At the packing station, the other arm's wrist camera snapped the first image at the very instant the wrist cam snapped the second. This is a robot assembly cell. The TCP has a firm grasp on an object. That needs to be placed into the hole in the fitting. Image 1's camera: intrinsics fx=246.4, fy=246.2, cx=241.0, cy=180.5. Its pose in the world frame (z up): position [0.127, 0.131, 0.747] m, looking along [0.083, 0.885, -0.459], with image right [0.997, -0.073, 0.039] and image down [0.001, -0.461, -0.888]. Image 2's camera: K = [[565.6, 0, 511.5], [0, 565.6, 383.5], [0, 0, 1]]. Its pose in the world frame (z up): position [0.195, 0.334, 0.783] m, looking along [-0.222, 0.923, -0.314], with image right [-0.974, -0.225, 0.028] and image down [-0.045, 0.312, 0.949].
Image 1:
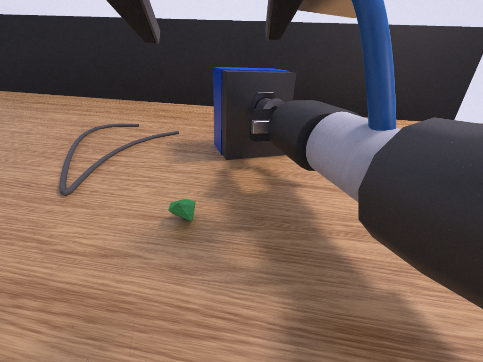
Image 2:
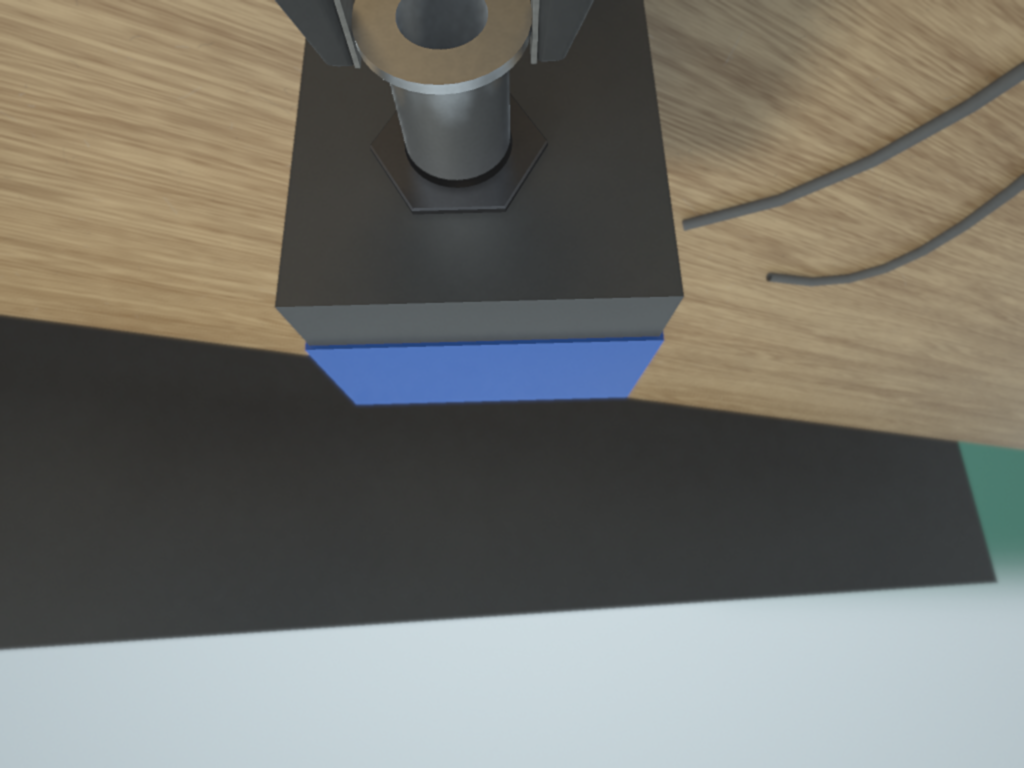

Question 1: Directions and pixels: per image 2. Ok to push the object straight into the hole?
Yes. It's lined up and straight, so slide it straight in.
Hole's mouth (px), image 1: (264, 107)
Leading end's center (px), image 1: (265, 108)
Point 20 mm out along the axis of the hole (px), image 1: (270, 111)
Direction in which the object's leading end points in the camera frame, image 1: [-0.30, -0.45, 0.84]
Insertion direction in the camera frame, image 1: [-0.30, -0.45, 0.84]
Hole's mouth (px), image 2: (458, 142)
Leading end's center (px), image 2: (457, 136)
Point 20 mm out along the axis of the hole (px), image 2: (449, 69)
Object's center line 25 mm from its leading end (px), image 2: (444, 37)
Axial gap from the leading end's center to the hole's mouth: 0.0020 m
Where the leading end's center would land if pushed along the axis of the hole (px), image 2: (458, 142)
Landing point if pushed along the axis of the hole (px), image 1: (264, 107)
